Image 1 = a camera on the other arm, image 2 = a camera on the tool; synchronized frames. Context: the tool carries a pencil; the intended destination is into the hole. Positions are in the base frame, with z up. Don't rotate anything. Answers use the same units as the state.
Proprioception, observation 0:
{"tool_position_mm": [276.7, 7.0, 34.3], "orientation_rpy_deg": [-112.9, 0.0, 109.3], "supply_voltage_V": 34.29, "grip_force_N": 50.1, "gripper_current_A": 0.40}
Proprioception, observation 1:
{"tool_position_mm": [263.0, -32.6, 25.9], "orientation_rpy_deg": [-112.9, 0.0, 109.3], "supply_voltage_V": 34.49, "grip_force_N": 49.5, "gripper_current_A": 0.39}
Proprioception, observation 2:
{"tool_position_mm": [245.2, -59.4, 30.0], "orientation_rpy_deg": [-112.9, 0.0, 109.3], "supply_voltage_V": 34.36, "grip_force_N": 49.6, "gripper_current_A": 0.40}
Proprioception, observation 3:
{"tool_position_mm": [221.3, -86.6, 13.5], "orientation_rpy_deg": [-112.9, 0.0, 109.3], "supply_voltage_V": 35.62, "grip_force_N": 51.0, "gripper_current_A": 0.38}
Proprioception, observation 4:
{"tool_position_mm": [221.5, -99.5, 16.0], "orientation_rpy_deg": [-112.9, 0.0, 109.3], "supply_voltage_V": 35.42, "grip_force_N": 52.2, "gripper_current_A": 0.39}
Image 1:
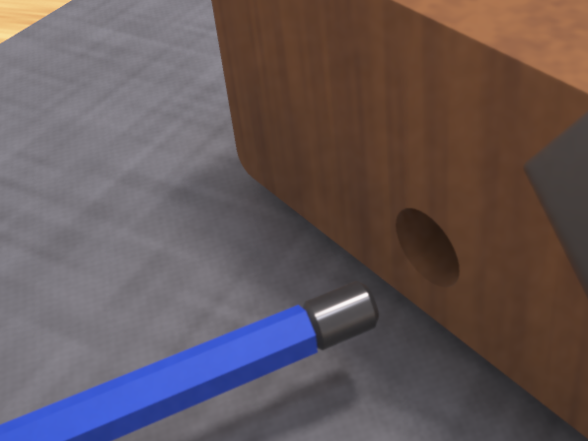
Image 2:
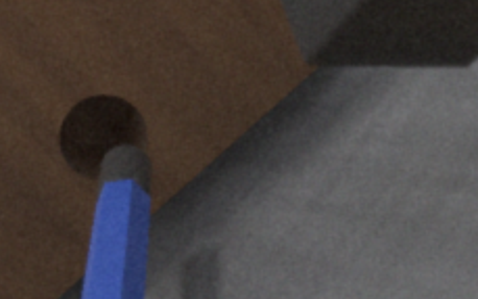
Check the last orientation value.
[-112.9, 0.0, 109.3]

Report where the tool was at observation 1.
[263.0, -32.6, 25.9]
